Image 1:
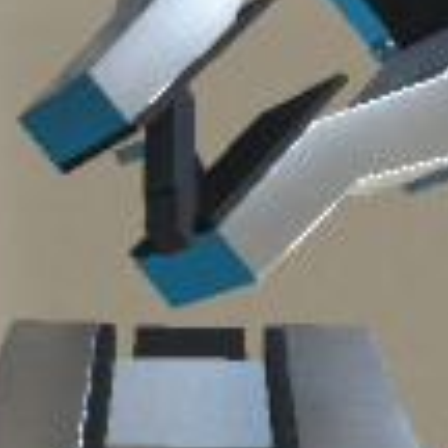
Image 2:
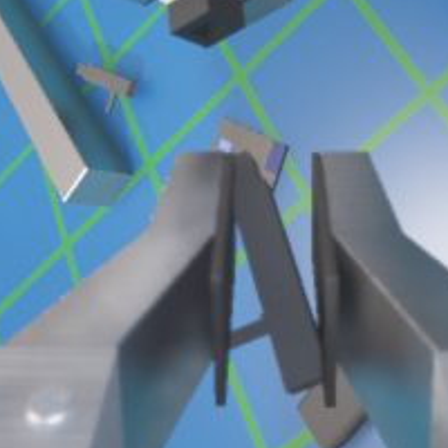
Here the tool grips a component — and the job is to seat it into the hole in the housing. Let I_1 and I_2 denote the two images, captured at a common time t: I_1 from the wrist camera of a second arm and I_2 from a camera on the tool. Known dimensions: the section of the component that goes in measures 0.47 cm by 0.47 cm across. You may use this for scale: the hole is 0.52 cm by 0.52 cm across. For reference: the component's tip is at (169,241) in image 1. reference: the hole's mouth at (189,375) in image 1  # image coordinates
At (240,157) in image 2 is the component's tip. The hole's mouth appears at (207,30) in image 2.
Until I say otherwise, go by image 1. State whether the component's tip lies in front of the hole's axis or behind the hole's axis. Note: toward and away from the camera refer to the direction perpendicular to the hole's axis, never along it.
in front
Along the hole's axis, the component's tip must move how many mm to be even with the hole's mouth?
26 mm
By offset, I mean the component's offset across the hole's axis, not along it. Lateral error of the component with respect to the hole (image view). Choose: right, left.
Left
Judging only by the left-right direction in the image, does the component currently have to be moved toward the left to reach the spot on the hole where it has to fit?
No
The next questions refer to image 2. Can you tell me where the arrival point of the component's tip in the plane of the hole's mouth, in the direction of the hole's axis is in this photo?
(223,29)
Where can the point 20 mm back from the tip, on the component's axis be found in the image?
(274,268)
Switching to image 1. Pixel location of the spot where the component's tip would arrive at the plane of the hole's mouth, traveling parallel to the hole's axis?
(165,356)
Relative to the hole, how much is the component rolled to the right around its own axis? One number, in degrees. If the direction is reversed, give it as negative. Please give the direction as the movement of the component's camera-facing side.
-26
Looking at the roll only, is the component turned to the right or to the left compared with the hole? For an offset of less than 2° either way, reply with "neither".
left
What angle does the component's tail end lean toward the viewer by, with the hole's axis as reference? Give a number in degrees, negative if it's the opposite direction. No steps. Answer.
11
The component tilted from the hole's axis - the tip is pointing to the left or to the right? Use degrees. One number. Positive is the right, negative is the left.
1
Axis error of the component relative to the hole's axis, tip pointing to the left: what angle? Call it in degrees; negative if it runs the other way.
-1
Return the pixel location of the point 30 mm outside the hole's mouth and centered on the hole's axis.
(190,243)
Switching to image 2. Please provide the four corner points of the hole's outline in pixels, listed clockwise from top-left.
(189,32), (208,21), (226,29), (207,39)
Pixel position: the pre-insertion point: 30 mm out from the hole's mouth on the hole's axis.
(224,179)
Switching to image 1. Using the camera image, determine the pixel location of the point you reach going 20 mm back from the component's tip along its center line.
(170,149)
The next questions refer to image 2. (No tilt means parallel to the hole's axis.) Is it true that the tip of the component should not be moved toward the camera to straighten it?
No
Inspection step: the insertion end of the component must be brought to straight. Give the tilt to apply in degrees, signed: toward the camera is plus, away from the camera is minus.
7°
